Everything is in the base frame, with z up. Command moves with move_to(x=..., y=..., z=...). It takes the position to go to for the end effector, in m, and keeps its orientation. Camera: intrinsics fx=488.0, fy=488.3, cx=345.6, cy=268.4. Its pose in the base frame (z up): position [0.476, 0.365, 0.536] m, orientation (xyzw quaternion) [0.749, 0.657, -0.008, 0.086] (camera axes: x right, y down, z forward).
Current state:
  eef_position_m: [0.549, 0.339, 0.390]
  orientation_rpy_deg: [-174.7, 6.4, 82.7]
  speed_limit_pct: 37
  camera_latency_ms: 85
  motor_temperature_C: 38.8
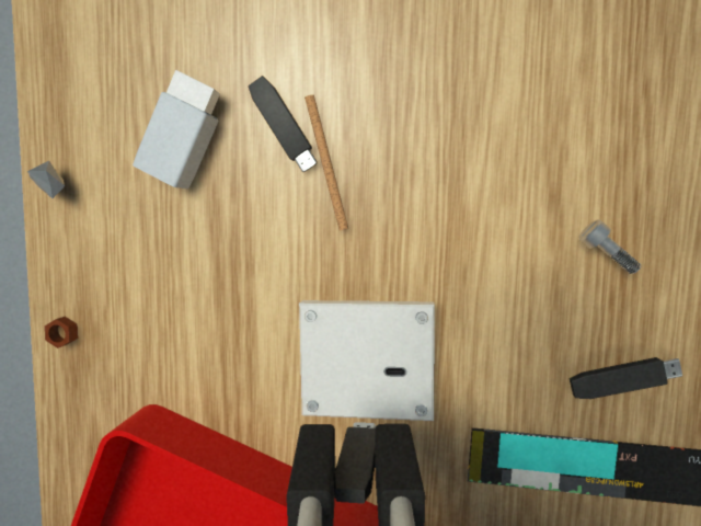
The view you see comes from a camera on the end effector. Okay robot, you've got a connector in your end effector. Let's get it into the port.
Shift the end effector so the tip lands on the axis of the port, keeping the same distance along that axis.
move_to(x=0.544, y=0.350, z=0.390)
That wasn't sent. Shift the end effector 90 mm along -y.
move_to(x=0.549, y=0.249, z=0.390)
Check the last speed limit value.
37%
